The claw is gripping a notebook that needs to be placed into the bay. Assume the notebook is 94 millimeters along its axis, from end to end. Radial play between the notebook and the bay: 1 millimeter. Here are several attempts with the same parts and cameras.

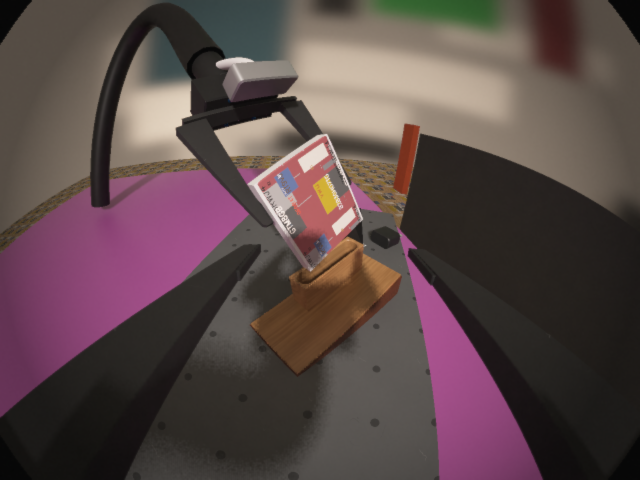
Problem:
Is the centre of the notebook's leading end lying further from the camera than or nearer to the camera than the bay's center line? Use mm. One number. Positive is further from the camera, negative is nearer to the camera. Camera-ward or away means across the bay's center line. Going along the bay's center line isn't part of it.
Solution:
5

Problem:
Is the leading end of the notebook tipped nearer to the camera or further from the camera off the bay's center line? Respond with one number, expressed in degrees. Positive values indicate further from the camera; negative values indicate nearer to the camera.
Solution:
2.1

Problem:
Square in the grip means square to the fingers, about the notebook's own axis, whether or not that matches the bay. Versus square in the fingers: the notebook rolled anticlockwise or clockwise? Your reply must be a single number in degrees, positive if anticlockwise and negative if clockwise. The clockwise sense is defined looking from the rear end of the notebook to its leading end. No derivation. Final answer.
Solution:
-5.2

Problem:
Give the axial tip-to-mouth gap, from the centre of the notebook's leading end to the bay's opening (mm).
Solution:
19

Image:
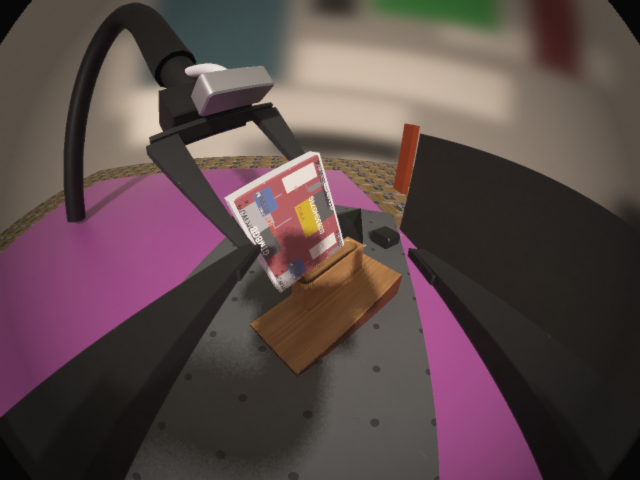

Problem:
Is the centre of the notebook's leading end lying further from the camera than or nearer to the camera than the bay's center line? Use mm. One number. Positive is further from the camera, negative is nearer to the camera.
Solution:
-15

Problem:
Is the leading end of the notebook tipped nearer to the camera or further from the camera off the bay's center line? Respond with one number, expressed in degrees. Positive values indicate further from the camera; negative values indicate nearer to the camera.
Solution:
1.0

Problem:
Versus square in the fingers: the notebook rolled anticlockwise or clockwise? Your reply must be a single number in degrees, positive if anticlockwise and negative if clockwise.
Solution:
-12.3

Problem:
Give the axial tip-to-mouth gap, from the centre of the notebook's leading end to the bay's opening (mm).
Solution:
10

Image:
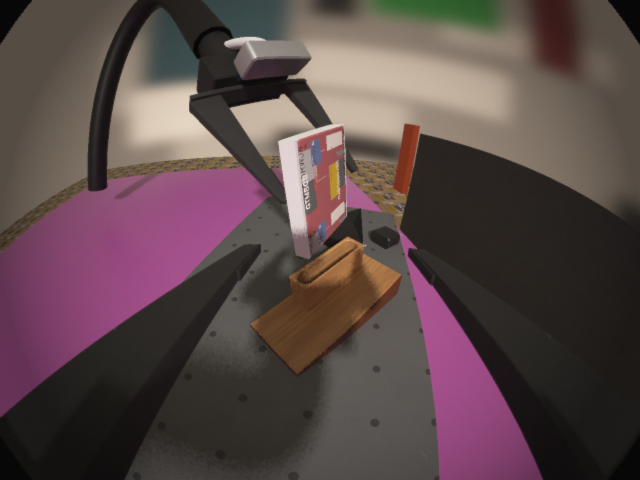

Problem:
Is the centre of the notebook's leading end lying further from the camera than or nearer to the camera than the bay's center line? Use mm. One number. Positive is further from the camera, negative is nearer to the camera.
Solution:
3

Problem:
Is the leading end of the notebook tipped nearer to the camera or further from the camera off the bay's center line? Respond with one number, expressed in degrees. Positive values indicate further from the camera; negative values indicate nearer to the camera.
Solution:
-2.6

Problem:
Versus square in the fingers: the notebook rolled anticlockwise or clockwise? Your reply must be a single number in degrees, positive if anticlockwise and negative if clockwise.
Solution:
16.6

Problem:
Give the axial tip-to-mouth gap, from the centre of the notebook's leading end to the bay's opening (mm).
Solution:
31

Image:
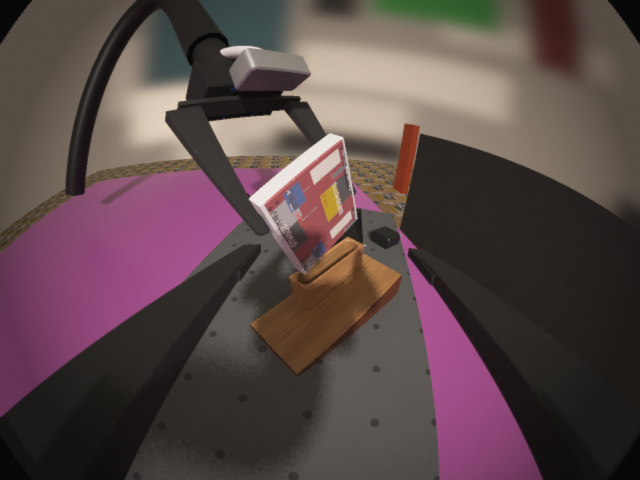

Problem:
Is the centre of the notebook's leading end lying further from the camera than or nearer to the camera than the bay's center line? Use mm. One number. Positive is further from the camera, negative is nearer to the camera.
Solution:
1

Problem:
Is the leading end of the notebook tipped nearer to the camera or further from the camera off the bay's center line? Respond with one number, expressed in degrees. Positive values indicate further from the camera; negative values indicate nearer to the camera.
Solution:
18.8

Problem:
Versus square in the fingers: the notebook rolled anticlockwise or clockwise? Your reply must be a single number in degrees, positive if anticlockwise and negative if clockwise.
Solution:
-2.3

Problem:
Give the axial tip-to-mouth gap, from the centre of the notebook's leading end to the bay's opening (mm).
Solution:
23

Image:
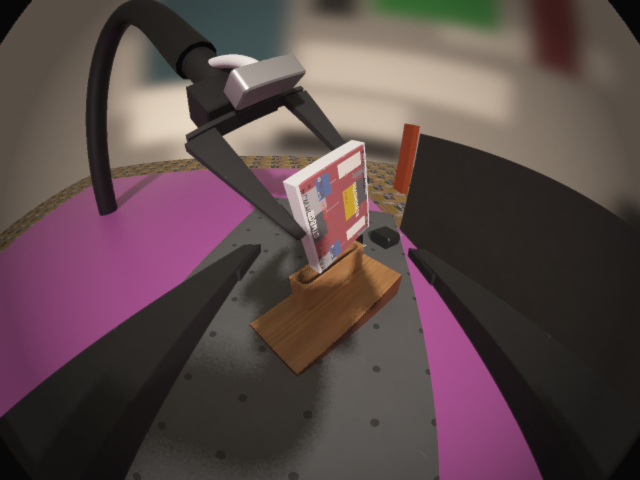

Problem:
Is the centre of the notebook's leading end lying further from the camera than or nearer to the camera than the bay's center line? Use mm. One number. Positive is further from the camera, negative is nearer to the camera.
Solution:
7

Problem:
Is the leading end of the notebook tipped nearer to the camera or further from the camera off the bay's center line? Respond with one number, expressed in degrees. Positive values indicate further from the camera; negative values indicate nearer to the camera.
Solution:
8.3

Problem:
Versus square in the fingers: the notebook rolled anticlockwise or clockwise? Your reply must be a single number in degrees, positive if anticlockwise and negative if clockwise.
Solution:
0.0

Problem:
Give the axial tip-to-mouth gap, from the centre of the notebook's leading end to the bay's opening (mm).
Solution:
13

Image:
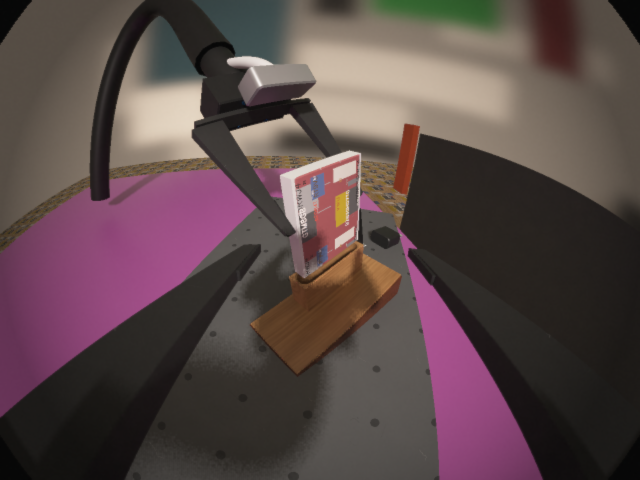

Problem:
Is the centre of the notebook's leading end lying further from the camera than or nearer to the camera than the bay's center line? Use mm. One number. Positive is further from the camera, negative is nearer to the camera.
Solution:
1

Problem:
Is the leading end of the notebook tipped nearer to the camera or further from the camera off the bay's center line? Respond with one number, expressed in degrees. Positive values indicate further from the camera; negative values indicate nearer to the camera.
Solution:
0.0

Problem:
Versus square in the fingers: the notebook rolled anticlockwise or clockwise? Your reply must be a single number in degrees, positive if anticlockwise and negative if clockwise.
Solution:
0.0

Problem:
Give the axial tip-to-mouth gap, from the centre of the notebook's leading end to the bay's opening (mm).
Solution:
7

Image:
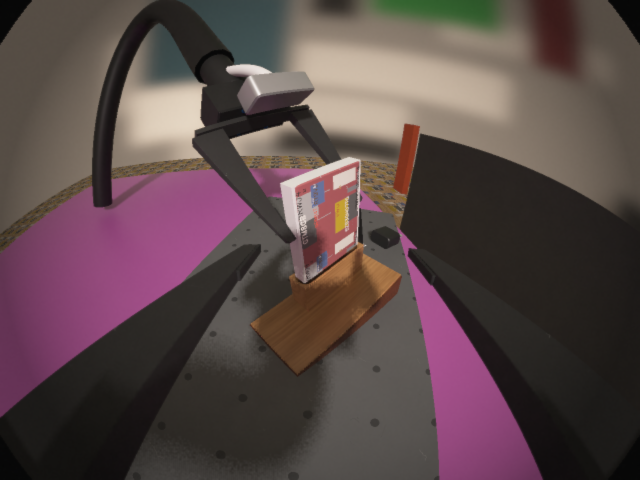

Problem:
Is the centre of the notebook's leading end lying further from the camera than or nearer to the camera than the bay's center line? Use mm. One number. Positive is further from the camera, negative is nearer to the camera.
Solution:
0

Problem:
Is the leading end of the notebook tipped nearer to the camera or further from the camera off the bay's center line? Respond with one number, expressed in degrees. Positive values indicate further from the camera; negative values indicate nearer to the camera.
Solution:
0.0

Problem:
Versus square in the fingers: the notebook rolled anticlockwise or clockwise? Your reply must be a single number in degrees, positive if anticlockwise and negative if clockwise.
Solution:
0.0

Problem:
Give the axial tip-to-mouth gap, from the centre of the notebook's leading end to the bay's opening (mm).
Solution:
1

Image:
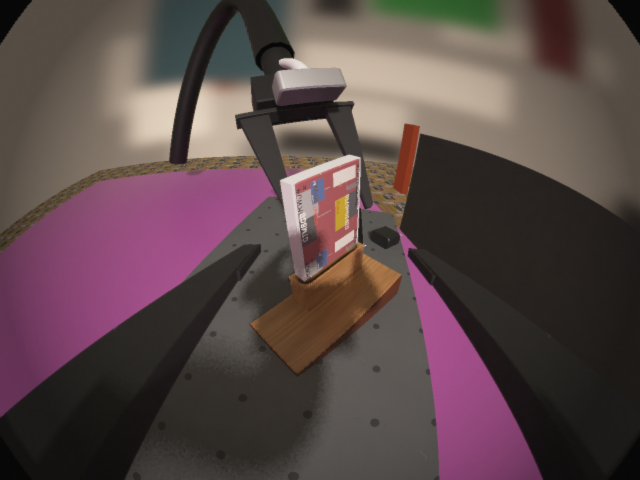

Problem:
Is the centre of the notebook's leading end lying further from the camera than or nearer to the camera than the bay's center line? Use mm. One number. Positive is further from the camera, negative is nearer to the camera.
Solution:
0

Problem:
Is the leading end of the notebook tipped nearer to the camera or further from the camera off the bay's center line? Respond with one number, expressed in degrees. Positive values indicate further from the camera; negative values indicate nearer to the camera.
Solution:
0.0

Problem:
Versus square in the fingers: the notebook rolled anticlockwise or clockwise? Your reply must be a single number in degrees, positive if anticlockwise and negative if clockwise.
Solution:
23.9

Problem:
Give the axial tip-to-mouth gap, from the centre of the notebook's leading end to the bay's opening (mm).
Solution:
3
